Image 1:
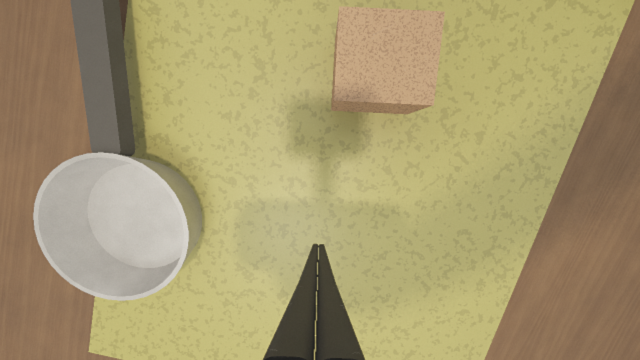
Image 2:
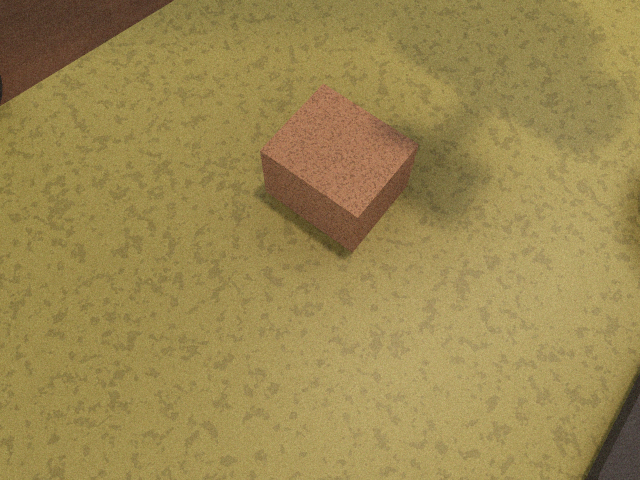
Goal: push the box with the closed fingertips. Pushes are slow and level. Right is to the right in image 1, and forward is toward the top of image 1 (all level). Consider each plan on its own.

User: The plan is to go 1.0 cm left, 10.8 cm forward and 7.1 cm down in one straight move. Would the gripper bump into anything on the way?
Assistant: No

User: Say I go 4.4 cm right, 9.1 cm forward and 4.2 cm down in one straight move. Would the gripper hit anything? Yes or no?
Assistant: No

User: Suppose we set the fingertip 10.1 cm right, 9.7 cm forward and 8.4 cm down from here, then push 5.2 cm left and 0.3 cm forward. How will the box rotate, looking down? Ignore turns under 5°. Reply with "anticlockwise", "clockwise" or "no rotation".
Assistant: clockwise

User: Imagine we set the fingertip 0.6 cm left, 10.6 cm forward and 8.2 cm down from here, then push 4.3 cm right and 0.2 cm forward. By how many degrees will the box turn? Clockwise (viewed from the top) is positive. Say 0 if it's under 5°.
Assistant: 0

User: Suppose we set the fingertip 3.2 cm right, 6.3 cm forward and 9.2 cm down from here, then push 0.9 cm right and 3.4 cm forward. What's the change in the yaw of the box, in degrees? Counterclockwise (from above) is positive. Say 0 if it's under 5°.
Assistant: 0

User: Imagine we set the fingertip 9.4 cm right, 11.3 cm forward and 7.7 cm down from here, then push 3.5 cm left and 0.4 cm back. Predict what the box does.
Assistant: It slides along with almost no turn.
